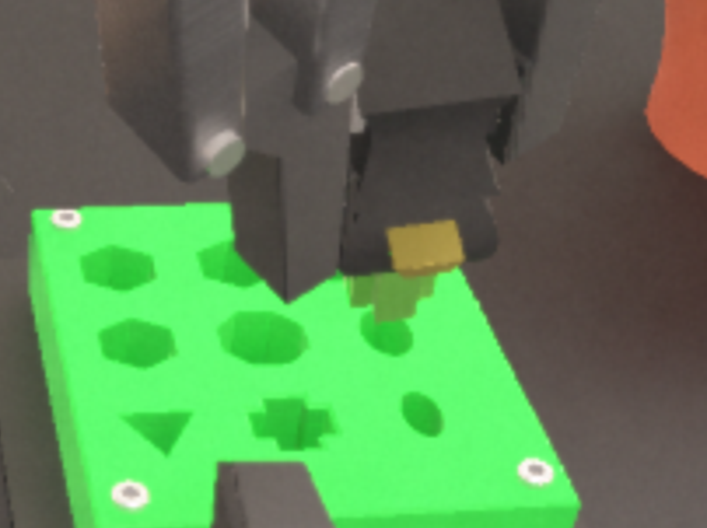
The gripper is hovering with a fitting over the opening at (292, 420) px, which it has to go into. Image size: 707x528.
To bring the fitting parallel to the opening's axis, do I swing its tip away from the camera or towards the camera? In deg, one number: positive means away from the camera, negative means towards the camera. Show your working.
If it were straight, the fitting would be seen about 57° from end-on
It's seen about 35° from end-on
Its upper end leans 57 - 35 = 22° towards the camera, so its tip points away from the camera
So: -22
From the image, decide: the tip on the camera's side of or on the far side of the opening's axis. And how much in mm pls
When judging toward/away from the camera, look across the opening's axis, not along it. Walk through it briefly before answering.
Tip at x=387, y=288, opening at x=292, y=420
Gap along the axis ≈ 27.0 mm
Pushed straight in, it lands at x=356, y=436
Its miss has a component of 4.7 px towards the camera
Scale that way ≈ 4.11 px/mm
Offset = 4.7 / 4.11 = 1.1 mm
So: Camera's side, 1.1 mm
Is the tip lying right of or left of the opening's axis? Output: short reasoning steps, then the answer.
Tip at x=387, y=288, opening at x=292, y=420
Gap along the axis ≈ 27.0 mm
Pushed straight in, it lands at x=356, y=436
Its miss has a component of 65.7 px right
Scale that way ≈ 6.64 px/mm
Offset = 65.7 / 6.64 = 9.9 mm
So: Right
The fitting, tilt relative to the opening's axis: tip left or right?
Right
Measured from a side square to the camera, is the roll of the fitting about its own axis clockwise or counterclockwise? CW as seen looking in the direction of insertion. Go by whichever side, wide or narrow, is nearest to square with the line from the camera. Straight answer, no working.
Counterclockwise
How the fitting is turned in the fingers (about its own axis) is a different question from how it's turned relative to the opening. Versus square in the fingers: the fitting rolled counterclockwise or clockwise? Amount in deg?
Clockwise, 29 degrees
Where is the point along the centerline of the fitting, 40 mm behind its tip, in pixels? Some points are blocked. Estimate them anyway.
x=415, y=91
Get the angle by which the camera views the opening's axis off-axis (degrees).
52 degrees
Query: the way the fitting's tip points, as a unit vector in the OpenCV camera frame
[0.09, 0.42, 0.90]
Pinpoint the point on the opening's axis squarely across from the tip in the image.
x=318, y=272
